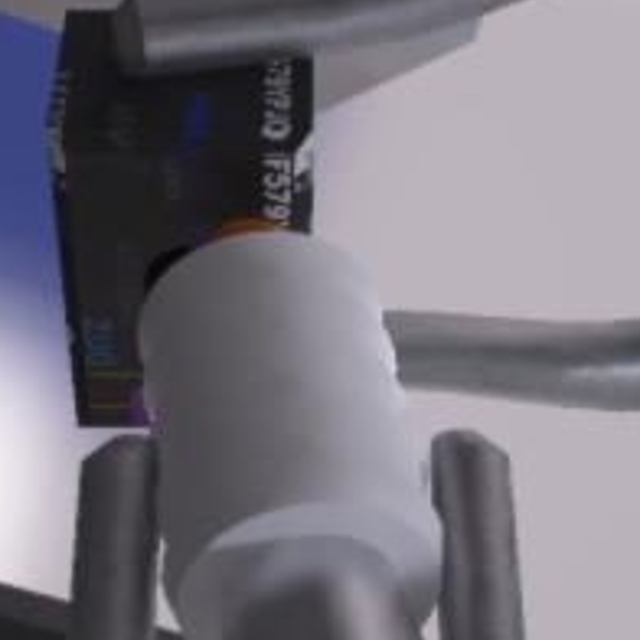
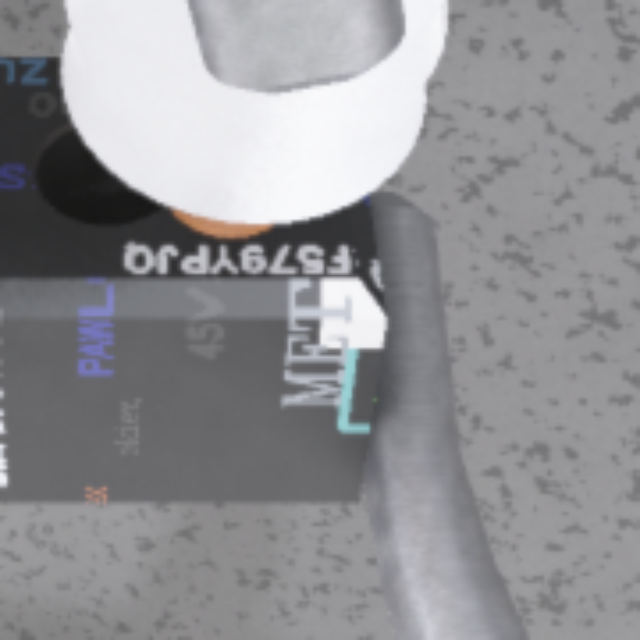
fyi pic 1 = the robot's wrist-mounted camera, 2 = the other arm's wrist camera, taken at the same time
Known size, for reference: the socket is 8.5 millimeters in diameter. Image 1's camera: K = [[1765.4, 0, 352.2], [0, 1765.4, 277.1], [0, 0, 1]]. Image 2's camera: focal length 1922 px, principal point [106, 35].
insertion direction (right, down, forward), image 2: [0.00, 0.75, 0.66]
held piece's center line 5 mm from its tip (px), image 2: [235, 126]
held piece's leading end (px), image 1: [247, 255]
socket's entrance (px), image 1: [193, 286]
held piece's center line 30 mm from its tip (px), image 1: [295, 520]
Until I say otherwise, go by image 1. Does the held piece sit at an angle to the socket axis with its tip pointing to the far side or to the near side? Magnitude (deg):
far side, 3 degrees
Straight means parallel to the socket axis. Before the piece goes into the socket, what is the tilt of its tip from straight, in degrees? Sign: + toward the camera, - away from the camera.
-3°
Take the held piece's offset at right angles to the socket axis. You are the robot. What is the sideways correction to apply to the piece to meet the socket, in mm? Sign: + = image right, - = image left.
-4.4 mm
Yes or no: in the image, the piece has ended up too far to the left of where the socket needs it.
No
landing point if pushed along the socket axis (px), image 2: [224, 228]
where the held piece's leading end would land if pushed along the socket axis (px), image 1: [248, 226]
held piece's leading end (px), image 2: [226, 181]
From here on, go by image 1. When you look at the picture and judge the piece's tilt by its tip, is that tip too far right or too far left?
The tip is too far left.
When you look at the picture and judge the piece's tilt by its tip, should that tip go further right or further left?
The tip should go further right.
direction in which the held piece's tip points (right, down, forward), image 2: [-0.05, 0.65, 0.76]
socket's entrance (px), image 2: [107, 169]
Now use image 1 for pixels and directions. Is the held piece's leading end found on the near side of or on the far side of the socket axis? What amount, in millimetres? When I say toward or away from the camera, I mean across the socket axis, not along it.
near side, 7.0 mm
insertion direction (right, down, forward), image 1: [-0.02, -0.66, 0.75]
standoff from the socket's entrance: 3.9 mm
